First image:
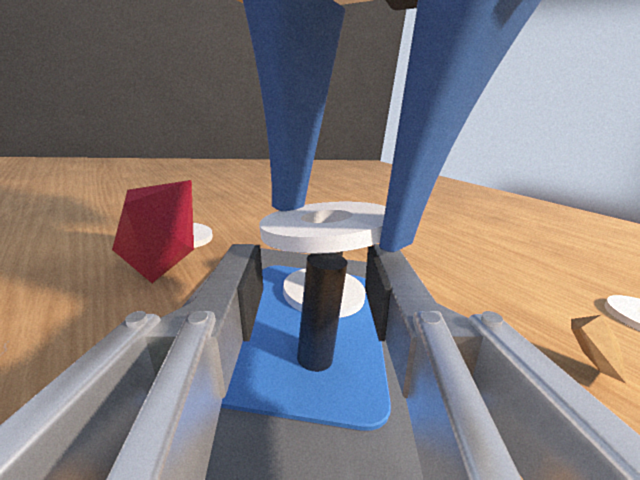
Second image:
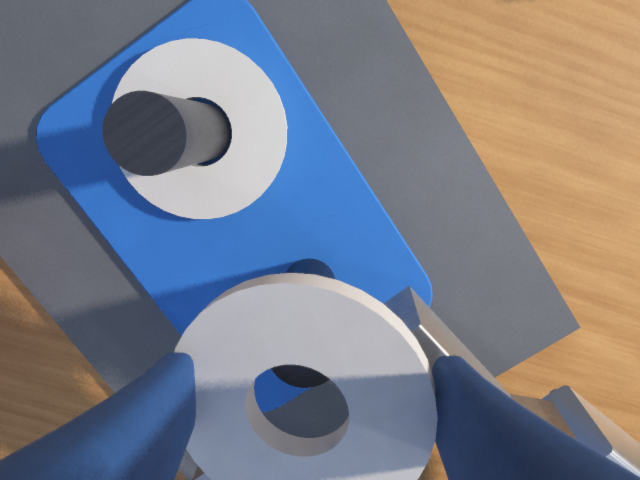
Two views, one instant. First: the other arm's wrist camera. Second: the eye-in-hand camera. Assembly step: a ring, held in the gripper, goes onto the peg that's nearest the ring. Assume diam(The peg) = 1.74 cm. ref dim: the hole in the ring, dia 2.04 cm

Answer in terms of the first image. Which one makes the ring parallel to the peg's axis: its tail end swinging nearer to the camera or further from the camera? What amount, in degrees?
nearer, 3°

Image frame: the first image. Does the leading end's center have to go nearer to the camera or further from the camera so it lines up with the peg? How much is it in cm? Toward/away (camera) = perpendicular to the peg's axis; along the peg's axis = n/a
further, 0.2 cm

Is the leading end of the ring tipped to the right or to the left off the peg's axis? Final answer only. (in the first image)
right
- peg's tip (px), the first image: [327, 260]
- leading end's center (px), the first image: [327, 229]
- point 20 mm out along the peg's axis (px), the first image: [332, 214]
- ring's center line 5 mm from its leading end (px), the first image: [326, 217]
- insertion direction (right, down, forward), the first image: [-0.10, 0.93, 0.37]
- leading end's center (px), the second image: [302, 395]
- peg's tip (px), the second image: [304, 353]
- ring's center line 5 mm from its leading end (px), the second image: [297, 409]
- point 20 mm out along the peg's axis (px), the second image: [301, 399]
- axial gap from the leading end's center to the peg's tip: 1.4 cm
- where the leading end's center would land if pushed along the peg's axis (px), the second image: [304, 362]
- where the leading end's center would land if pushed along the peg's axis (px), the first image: [323, 261]

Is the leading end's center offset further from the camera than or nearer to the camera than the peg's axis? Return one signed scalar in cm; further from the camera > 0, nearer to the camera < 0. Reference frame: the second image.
0.2

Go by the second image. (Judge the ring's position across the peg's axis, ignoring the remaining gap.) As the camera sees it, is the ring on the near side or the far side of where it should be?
the far side
